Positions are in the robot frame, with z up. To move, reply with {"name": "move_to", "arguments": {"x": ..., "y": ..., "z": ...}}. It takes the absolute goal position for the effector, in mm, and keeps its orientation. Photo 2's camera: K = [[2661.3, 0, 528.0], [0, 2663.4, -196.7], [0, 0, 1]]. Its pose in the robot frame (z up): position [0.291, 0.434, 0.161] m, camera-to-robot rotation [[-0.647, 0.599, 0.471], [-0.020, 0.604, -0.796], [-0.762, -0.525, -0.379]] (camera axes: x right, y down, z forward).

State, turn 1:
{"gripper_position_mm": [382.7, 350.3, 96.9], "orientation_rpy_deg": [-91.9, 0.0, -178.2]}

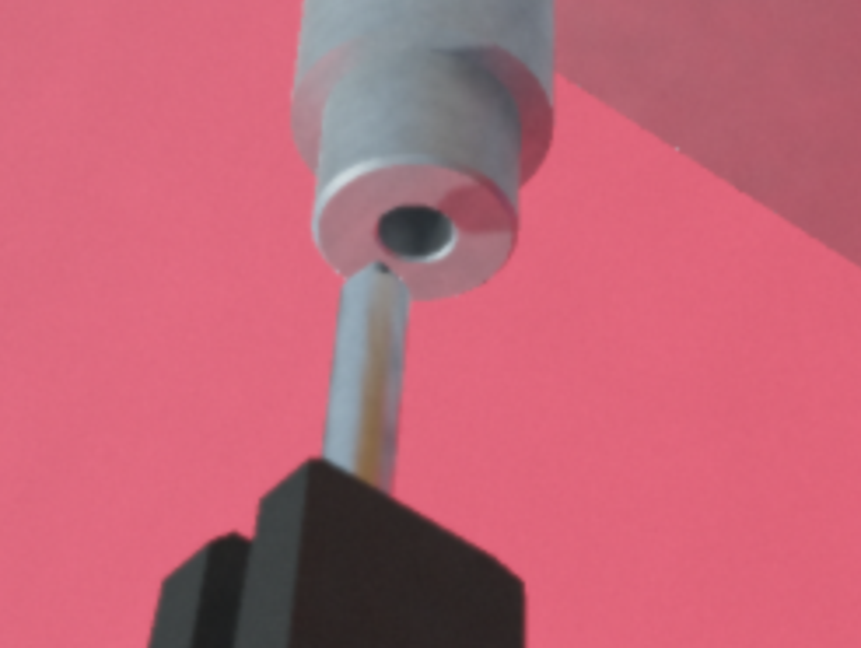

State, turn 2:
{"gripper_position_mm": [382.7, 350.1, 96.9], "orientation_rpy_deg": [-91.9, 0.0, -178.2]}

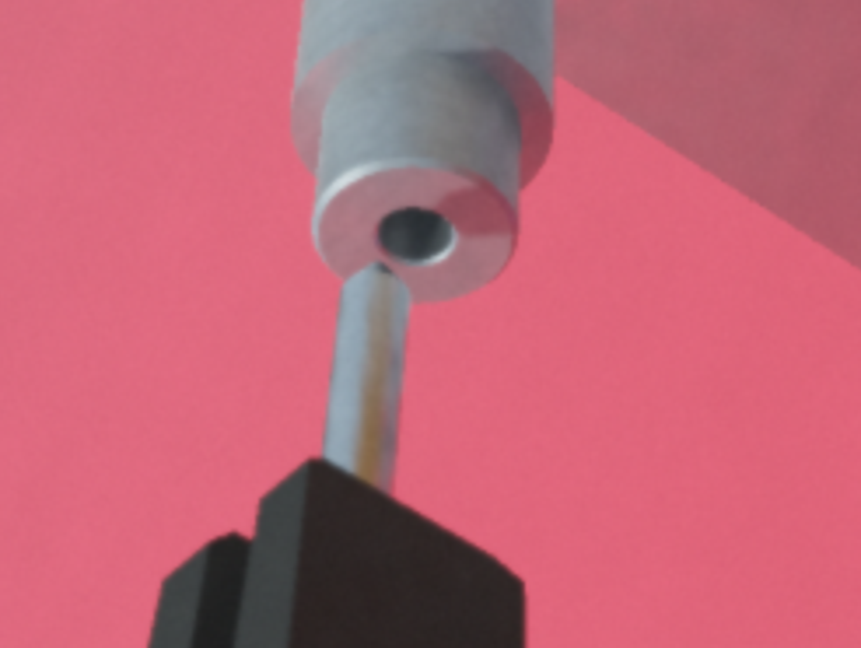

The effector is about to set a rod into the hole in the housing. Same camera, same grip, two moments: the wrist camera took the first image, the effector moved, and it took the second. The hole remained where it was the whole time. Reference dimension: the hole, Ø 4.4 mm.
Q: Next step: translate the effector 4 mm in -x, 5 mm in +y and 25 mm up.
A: {"name": "move_to", "arguments": {"x": 378.7, "y": 355.1, "z": 121.9}}
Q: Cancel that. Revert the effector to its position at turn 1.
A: {"name": "move_to", "arguments": {"x": 382.7, "y": 350.3, "z": 96.9}}
